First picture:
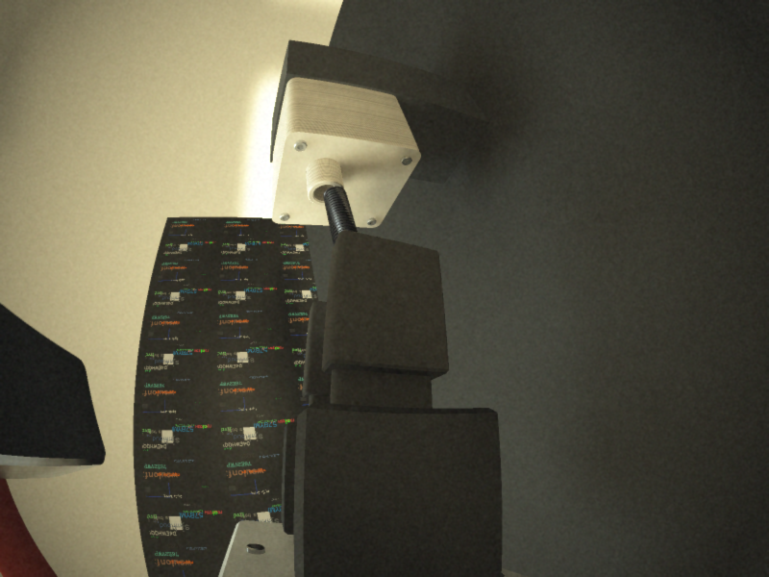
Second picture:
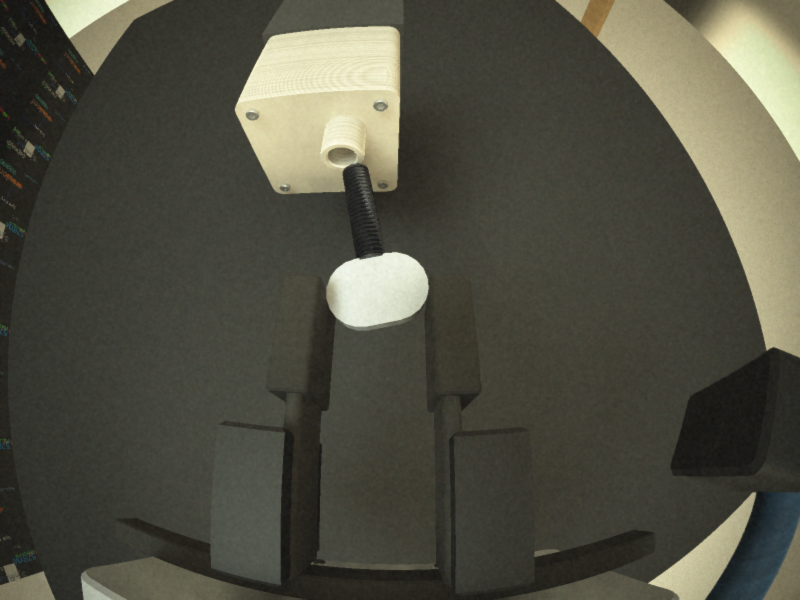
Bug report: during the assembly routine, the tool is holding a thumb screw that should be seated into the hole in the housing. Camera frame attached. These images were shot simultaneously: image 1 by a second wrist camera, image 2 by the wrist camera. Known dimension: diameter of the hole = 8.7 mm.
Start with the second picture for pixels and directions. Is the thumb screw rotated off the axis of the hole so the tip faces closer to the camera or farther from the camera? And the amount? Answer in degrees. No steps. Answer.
Farther, 3 deg

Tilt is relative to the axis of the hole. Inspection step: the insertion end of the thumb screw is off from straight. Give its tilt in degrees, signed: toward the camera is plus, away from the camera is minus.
-3°

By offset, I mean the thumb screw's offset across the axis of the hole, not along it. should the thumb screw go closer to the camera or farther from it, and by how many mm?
closer to the camera, 0.9 mm

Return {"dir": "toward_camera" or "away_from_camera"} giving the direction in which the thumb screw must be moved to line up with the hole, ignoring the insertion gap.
{"dir": "toward_camera"}

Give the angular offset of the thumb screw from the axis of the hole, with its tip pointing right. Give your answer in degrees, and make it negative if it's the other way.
-11

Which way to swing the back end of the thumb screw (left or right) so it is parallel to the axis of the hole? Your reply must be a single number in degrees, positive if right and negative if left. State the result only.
-11
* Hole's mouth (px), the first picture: (326, 194)
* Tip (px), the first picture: (334, 194)
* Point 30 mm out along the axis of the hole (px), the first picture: (336, 267)
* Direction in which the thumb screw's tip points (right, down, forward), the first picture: [-0.25, -0.79, 0.57]
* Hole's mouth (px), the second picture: (342, 158)
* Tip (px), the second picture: (355, 171)
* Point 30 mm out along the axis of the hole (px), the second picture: (332, 247)
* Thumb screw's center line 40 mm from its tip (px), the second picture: (379, 298)
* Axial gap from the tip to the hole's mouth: 4.0 mm
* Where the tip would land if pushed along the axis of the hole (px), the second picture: (356, 161)
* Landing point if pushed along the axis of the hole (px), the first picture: (333, 186)
